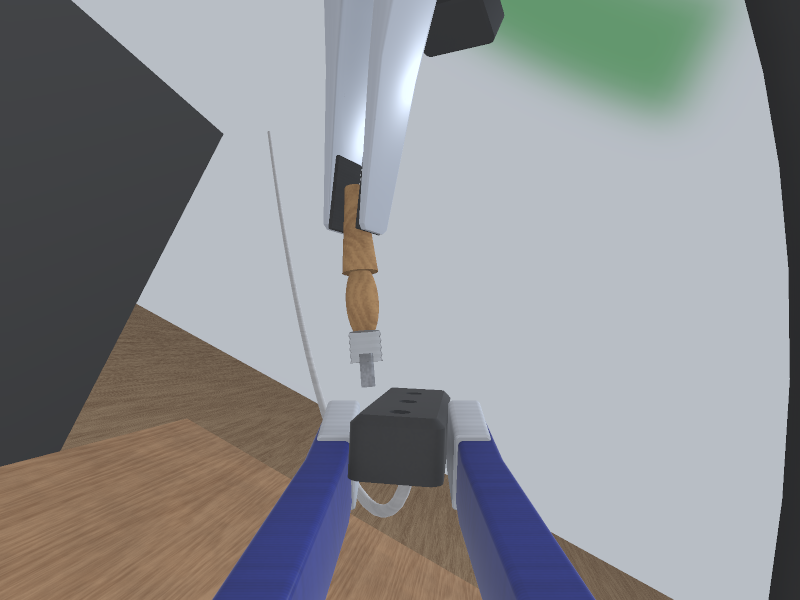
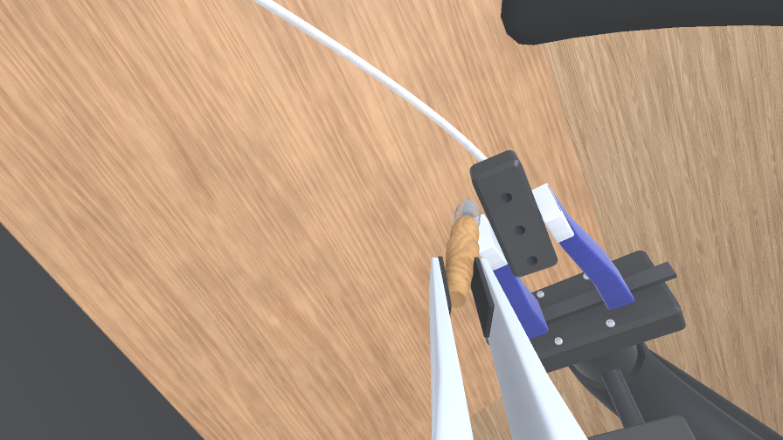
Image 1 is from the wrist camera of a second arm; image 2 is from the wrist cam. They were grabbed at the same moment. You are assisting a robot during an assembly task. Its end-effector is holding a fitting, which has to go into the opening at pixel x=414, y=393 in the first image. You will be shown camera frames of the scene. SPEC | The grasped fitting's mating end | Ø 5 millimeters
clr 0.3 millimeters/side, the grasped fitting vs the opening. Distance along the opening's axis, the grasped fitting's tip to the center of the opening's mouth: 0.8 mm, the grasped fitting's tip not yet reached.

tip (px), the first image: (368, 386)
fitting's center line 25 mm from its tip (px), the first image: (363, 317)
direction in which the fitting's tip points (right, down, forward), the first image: [0.08, 0.99, -0.13]
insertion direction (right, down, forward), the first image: [-0.04, 1.00, -0.05]
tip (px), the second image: (469, 203)
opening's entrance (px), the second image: (506, 197)
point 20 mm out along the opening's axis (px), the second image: (513, 217)
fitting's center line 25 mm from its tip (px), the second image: (465, 228)
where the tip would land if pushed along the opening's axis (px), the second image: (469, 203)
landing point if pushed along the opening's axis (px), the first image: (368, 389)
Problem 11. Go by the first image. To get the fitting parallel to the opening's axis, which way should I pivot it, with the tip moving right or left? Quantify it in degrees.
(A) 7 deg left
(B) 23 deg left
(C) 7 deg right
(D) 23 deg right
A
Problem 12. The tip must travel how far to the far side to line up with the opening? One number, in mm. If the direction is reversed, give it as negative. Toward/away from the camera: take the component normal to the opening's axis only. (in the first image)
-7
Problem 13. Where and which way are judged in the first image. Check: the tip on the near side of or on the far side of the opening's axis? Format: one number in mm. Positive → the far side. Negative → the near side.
7
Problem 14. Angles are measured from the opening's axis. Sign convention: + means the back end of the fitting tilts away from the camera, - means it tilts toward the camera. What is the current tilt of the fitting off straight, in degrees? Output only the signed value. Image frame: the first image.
+4
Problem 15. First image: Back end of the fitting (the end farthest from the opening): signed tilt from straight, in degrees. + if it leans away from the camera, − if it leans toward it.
4°
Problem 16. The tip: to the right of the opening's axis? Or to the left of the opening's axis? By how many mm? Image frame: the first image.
left, 16 mm
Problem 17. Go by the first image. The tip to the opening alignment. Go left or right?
right
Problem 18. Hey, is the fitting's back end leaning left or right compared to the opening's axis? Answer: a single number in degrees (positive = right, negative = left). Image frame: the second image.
-8
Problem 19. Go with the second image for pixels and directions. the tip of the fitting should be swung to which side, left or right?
left
